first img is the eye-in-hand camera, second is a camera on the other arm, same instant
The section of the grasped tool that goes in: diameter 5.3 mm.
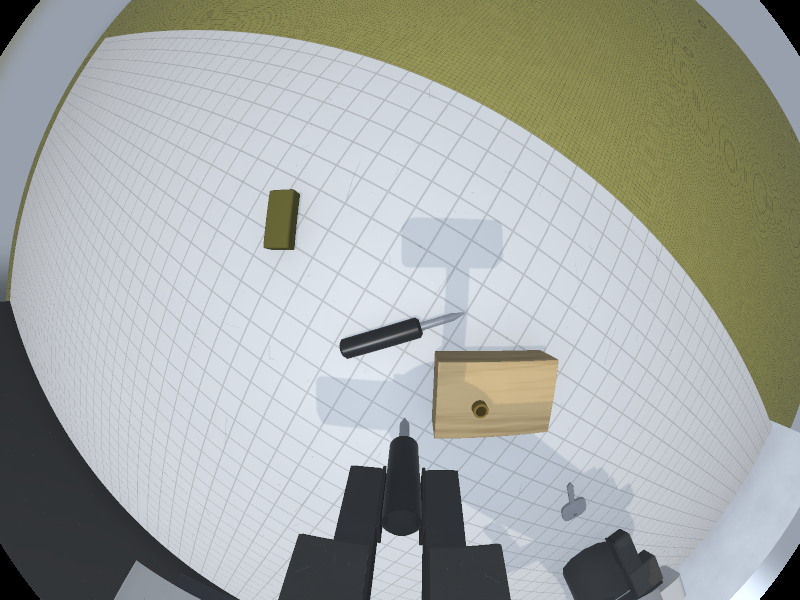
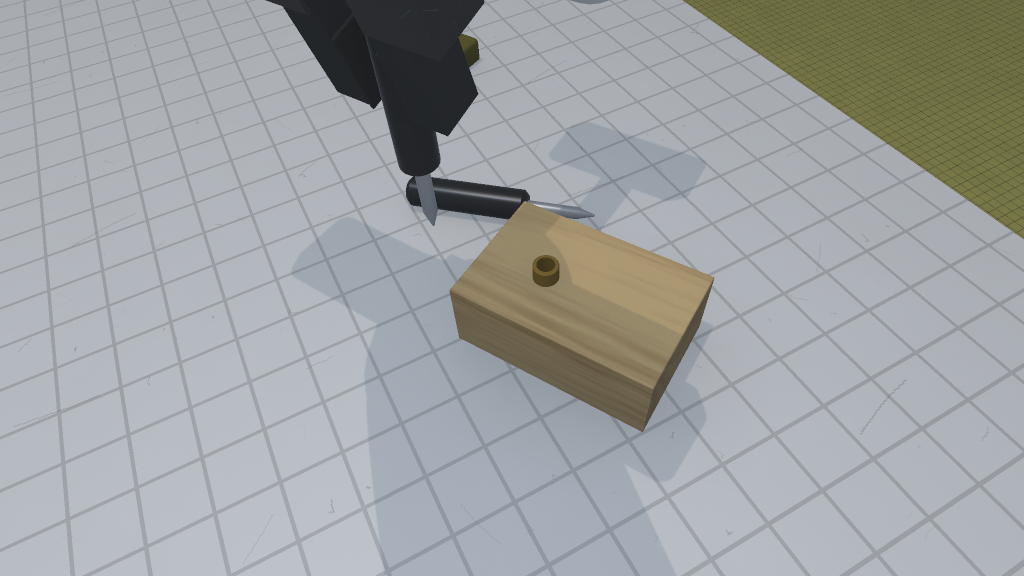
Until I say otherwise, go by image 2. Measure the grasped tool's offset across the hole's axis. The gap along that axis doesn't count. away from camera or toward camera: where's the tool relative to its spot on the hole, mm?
away from camera, 24.6 mm
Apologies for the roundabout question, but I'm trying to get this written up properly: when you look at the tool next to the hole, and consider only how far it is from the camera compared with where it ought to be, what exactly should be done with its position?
Move it closer to the camera
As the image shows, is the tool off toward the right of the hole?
No
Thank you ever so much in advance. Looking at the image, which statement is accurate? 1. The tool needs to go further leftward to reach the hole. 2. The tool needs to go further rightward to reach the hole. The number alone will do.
2
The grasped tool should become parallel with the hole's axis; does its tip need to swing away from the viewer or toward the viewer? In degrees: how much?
2° toward
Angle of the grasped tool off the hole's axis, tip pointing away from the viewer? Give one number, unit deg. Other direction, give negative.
2
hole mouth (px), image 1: (481, 411)
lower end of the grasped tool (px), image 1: (404, 418)
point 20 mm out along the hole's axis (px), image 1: (489, 426)
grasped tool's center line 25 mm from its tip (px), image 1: (404, 440)
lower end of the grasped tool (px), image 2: (433, 225)
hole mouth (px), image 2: (545, 264)
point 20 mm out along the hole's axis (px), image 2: (545, 224)
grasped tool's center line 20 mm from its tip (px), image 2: (425, 186)
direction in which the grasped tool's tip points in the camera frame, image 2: [0.05, 0.59, 0.81]
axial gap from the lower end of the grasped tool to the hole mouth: 0.2 mm
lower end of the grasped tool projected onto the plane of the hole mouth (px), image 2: (433, 225)
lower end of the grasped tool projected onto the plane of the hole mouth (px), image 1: (404, 418)
